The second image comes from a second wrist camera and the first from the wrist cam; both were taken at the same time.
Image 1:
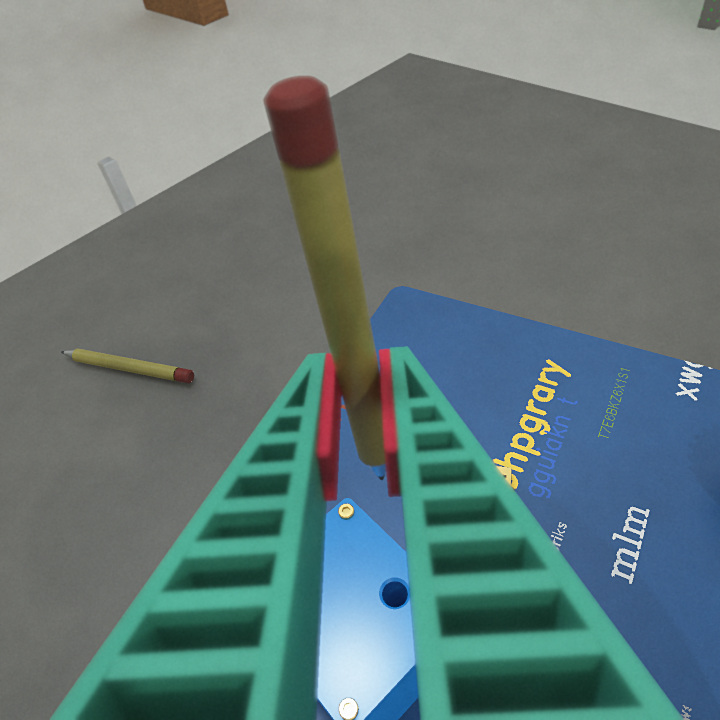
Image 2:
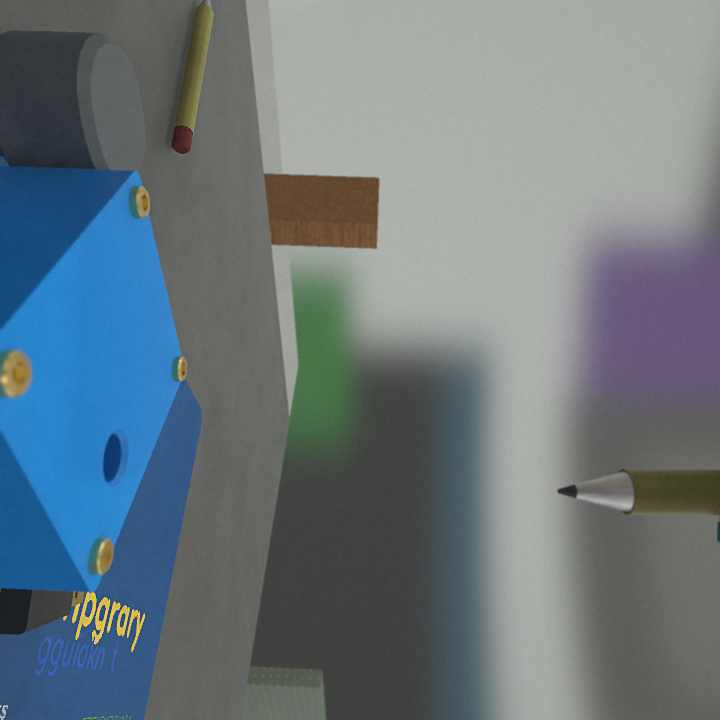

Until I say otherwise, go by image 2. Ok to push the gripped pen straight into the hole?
Not yet. Tilt the gripped pen's back end 2° down in the image, pivoting on its leading end. Shift the gripped pen 3 mm up in the image and 2 mm away from the camera. Then guide it straight in.
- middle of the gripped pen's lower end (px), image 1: (381, 478)
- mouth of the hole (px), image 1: (394, 593)
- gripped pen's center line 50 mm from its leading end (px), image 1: (352, 347)
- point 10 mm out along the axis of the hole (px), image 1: (392, 583)
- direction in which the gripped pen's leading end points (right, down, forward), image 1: [0.14, 0.67, 0.73]
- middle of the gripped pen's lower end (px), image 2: (558, 491)
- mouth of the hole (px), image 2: (116, 458)
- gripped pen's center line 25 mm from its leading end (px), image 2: (685, 491)
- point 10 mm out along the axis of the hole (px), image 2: (164, 460)
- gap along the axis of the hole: 89 mm
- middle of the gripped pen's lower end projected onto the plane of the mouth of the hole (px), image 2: (109, 471)
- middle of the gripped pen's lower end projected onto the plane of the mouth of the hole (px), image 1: (401, 600)
